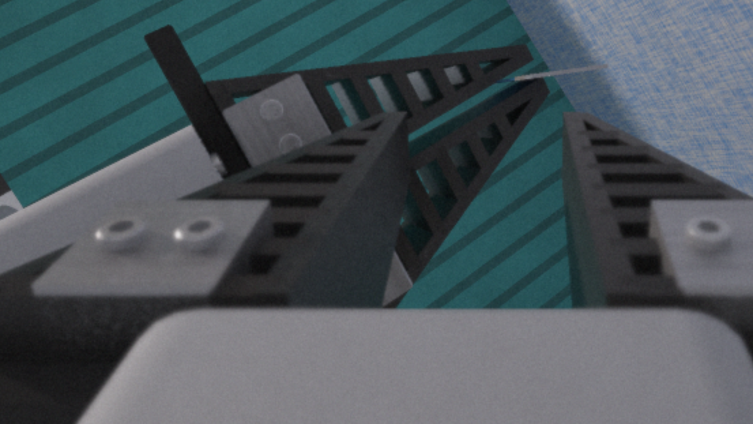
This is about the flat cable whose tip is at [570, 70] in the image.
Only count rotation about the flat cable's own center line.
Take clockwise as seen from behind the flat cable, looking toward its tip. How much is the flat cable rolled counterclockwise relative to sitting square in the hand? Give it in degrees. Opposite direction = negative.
20
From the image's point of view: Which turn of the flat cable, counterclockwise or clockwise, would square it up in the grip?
counterclockwise
